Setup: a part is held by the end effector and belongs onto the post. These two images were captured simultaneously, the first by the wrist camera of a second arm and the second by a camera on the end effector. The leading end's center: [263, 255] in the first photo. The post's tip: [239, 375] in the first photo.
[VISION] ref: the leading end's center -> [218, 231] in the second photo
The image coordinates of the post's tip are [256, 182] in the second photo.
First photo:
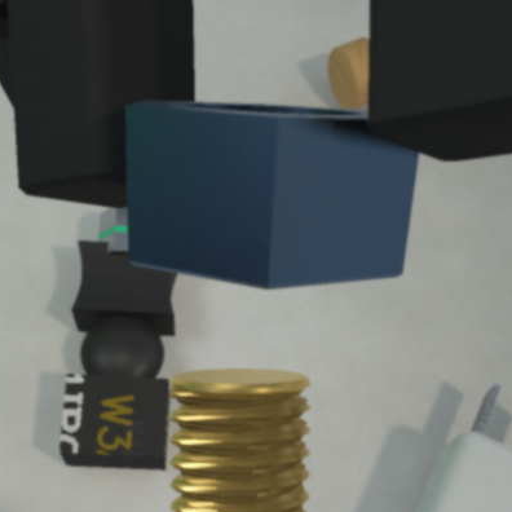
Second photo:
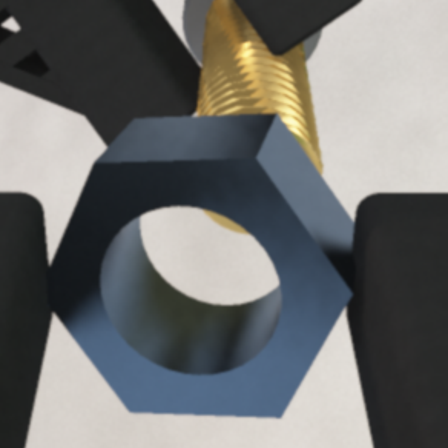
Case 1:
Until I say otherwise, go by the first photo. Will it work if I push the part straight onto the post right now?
No. Swing the part's tail end 3° left and 13° away from the camera, pivoting on its leading end. Shift the part 2 mm left and 3 mm away from the camera. Then slide it straight on.
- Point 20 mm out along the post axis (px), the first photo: [239, 115]
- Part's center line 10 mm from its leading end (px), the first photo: [272, 112]
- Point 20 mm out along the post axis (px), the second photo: [260, 331]
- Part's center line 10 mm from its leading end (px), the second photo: [189, 291]
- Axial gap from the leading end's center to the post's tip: 9 mm
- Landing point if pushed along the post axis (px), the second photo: [220, 170]
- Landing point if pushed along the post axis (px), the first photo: [263, 379]
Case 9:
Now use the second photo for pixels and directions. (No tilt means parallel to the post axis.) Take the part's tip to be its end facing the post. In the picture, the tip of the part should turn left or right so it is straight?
left
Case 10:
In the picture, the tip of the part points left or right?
right
